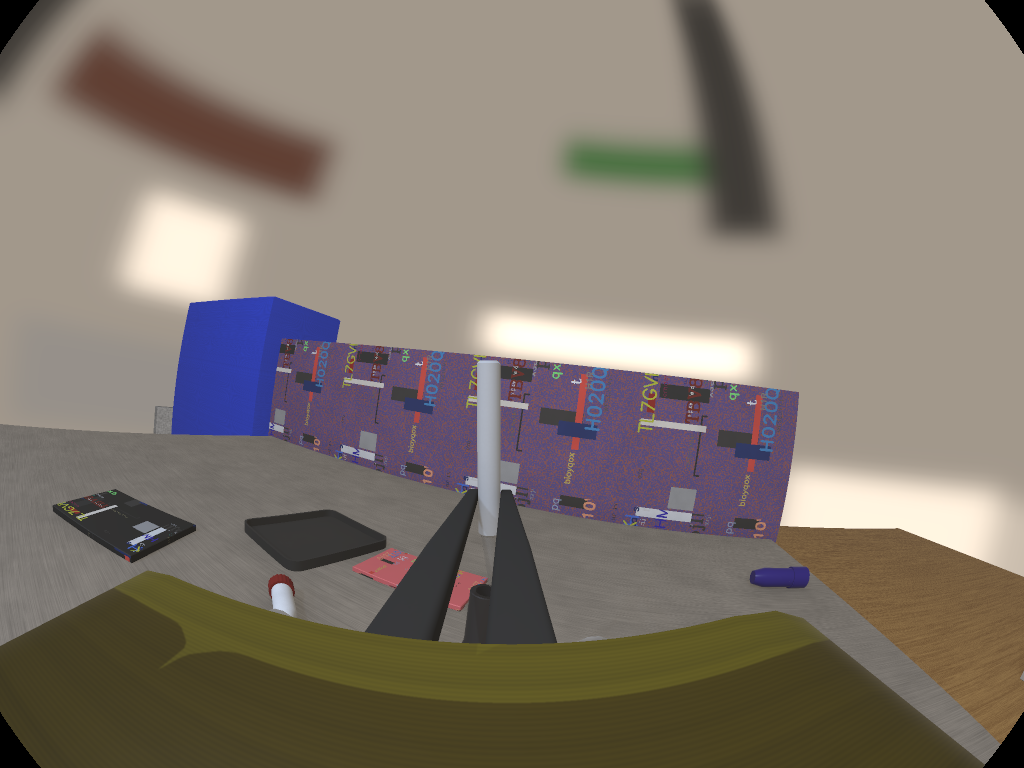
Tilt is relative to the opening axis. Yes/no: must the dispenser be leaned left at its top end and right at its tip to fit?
no
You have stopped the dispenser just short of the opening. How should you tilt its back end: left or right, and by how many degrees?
Right, 8°
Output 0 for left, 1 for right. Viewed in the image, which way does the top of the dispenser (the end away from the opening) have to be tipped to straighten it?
1
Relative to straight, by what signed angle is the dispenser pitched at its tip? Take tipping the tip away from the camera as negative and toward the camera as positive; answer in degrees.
-4°
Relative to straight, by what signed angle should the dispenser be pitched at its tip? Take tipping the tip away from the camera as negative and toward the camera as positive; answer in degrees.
+4°
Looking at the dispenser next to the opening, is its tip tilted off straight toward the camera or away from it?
Its tip is tilted off away from the camera.
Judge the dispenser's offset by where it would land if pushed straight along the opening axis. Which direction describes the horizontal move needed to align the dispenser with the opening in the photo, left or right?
Left
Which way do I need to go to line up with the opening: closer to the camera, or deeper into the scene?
Closer to the camera.
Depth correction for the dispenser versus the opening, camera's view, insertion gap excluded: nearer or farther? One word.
nearer
